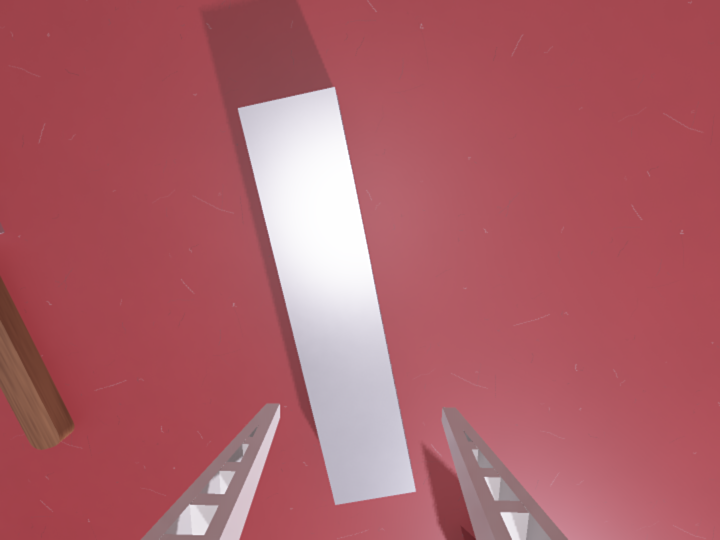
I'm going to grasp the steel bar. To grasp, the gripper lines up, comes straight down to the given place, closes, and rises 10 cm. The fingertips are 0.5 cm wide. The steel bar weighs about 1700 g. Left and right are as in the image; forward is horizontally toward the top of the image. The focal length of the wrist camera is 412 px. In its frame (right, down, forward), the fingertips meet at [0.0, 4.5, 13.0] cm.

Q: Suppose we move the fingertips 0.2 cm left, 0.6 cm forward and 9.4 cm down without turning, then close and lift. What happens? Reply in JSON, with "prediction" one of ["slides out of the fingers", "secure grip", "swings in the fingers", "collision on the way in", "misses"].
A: {"prediction": "collision on the way in"}

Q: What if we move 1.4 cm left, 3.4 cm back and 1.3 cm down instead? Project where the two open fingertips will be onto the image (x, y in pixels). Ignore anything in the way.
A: [252, 476] and [392, 480]

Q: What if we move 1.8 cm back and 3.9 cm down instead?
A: [300, 399] and [422, 402]

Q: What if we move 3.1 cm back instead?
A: [283, 495] and [438, 499]

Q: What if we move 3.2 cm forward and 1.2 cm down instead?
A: [284, 303] and [440, 306]
